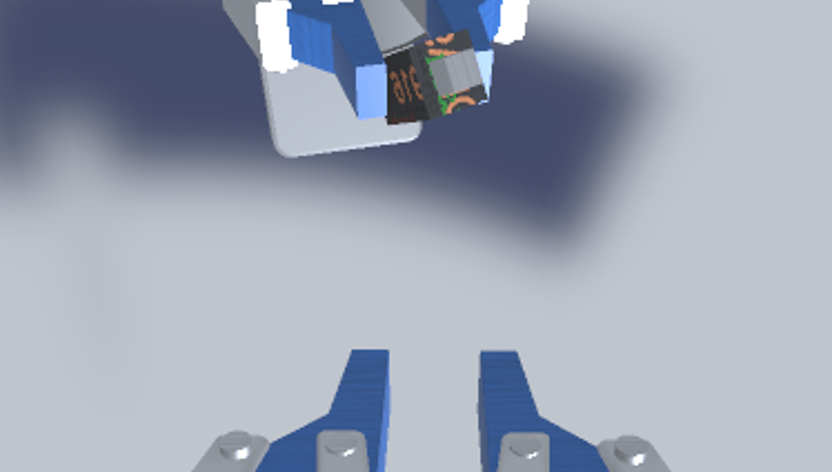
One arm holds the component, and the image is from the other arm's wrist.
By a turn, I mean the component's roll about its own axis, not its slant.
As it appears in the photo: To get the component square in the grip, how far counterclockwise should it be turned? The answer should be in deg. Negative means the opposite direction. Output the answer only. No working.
-11

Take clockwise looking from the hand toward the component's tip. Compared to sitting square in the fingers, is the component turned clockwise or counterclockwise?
Clockwise

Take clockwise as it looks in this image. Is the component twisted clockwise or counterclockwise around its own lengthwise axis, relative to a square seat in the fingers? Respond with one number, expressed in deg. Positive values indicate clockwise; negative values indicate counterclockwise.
-11

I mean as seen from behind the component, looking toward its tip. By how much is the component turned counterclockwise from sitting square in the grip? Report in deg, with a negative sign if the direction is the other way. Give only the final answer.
-11
